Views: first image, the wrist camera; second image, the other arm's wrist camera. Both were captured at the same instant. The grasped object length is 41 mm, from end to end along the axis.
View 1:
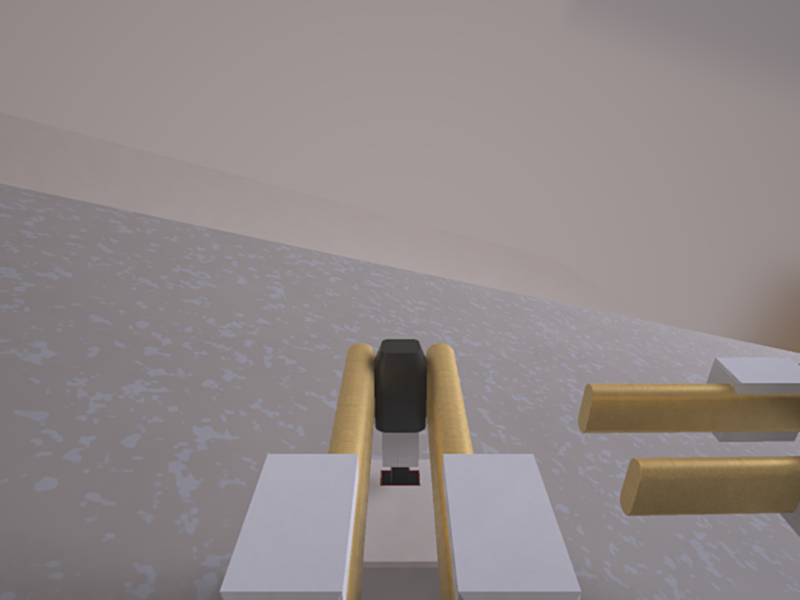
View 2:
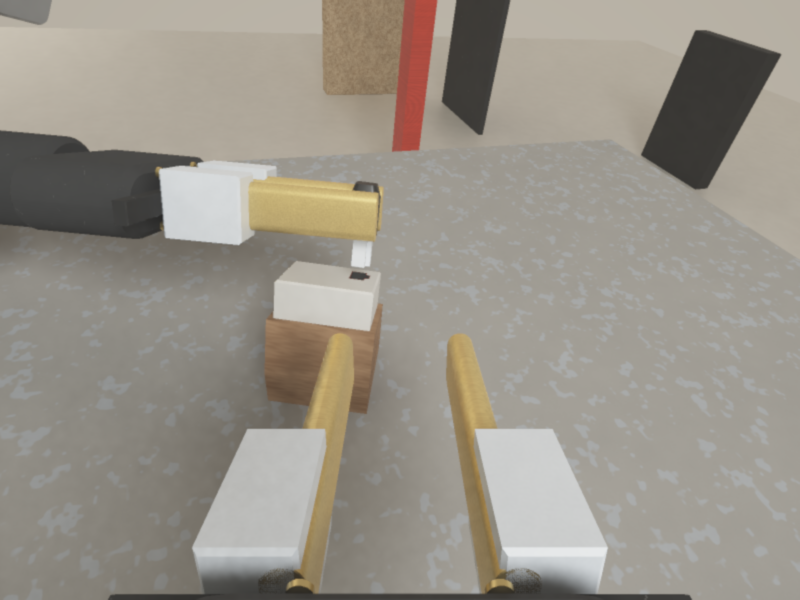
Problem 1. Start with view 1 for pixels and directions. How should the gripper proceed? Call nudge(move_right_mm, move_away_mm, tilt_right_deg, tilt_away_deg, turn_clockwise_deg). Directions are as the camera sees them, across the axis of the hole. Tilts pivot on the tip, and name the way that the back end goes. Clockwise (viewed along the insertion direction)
nudge(-0.1, -0.1, 0, 0, 0)
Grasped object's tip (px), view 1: (400, 461)
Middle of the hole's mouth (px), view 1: (400, 477)
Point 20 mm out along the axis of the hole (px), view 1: (400, 425)
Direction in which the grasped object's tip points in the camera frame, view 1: [0.00, 0.94, 0.34]
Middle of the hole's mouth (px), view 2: (358, 275)
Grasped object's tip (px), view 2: (359, 264)
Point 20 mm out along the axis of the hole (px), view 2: (361, 238)
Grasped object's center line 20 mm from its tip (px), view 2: (362, 226)
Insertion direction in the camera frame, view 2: [-0.12, 0.93, 0.34]
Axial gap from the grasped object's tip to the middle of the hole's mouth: 6 mm
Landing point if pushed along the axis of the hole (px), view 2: (358, 275)
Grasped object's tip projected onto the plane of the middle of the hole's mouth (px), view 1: (400, 477)
